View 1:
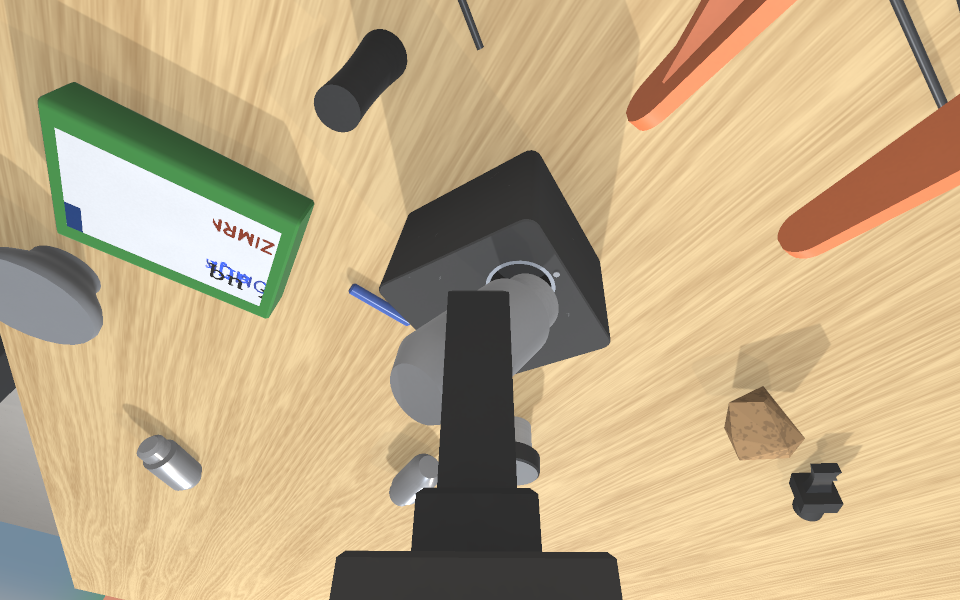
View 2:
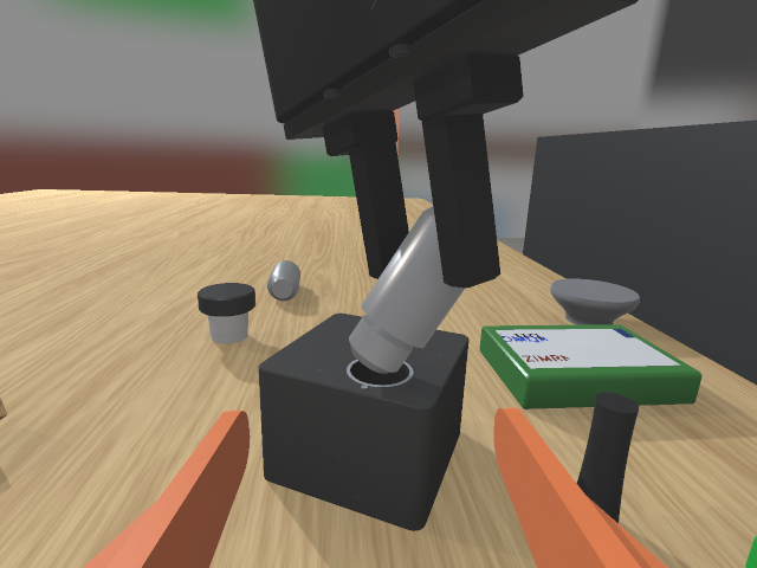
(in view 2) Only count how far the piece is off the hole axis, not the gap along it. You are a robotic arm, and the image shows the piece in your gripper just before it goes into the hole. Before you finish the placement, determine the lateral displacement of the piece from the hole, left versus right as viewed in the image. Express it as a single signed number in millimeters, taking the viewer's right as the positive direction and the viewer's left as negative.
-3.6 mm
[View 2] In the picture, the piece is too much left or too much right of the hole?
Too much left
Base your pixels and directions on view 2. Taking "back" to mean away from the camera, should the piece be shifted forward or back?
back
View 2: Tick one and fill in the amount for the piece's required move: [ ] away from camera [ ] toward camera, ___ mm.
Away from camera, 2.7 mm
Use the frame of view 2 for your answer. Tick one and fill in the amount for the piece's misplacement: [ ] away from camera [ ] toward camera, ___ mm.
Toward camera, 2.7 mm
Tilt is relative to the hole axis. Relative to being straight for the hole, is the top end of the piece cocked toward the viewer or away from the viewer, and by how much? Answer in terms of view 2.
Away from the viewer, 5°
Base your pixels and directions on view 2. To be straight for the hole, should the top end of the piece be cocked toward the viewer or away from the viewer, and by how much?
Toward the viewer, 5°
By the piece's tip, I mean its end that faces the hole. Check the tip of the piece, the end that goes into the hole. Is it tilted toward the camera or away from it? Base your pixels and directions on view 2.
Toward the camera
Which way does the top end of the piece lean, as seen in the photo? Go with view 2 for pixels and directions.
Right
